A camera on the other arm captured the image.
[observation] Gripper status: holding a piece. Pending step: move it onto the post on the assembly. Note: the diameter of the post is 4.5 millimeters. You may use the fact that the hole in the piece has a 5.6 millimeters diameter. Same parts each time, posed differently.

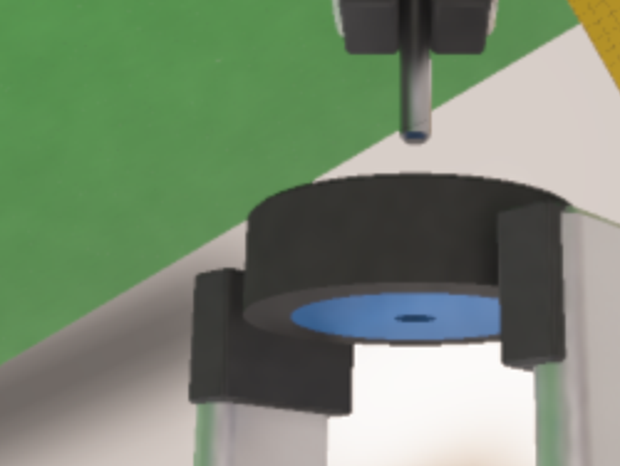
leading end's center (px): (415, 220)

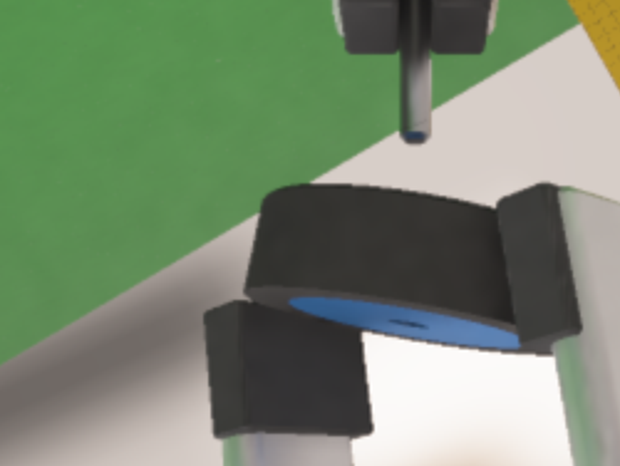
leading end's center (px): (425, 227)

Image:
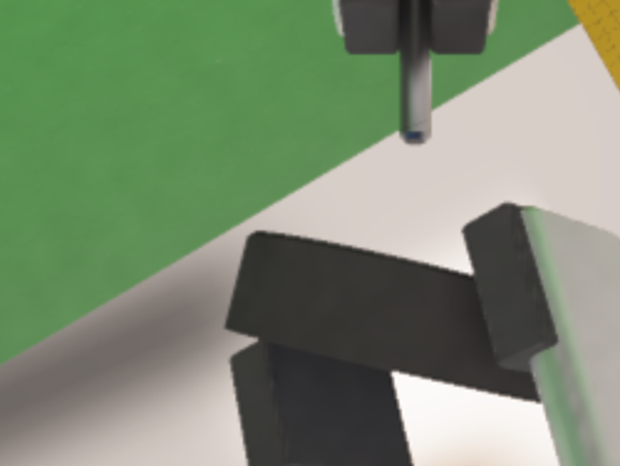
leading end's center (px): (410, 269)

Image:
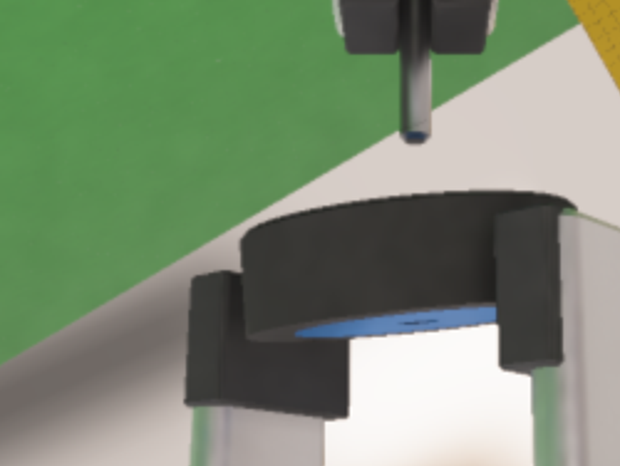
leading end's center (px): (408, 222)
